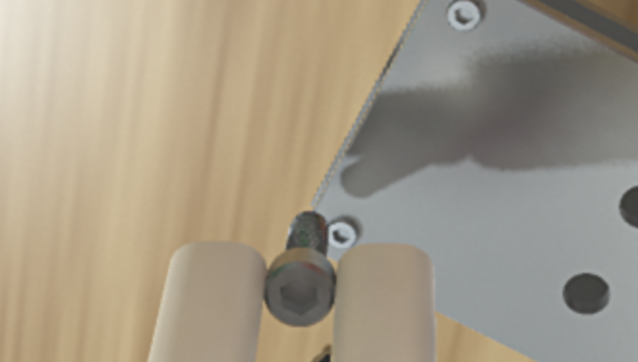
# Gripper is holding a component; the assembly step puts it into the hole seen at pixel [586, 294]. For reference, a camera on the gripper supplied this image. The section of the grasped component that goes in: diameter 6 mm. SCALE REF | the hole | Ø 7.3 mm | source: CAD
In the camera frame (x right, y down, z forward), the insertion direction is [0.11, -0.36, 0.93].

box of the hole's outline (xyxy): [562, 273, 610, 314]
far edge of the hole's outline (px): [582, 314]
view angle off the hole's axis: 30°
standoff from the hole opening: 10.2 mm
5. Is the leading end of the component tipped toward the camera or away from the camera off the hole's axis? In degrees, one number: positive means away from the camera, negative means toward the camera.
7
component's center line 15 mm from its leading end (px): [303, 268]
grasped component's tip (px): [309, 229]
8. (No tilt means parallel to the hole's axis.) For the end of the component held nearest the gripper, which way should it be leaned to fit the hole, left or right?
left
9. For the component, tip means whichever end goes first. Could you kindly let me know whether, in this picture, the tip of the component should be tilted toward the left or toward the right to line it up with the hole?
The tip should be tilted toward the right.
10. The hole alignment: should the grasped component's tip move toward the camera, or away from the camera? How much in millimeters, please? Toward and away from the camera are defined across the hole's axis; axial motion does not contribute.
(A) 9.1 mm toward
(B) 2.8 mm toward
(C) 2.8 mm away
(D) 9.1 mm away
D
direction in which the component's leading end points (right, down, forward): [-0.01, -0.26, 0.97]
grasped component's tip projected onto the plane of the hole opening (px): [321, 198]
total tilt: 9°
